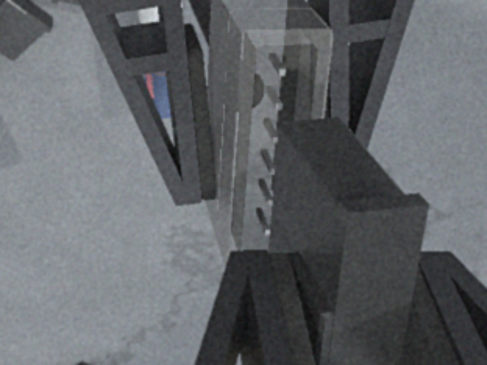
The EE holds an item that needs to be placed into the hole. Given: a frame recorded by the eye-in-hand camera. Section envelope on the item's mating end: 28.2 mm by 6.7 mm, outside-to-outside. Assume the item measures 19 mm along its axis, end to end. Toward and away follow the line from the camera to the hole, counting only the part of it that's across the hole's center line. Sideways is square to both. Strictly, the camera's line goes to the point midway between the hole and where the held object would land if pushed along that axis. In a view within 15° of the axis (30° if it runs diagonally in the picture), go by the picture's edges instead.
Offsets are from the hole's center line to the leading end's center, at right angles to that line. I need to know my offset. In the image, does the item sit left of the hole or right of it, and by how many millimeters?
Left of it, 1.5 mm
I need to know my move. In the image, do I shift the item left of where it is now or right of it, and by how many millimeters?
Right of it, 1.5 mm
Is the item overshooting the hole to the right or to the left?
left
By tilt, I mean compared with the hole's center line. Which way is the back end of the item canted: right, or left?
It's canted right.
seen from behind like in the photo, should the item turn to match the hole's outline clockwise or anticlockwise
clockwise
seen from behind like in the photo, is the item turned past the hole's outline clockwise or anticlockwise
anticlockwise
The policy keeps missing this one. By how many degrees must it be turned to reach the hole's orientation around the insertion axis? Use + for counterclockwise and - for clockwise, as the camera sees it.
-2°
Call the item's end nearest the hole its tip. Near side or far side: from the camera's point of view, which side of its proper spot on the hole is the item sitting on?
Far side
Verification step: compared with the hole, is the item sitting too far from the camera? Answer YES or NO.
YES
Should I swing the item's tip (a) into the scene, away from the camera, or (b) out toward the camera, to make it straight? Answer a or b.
a
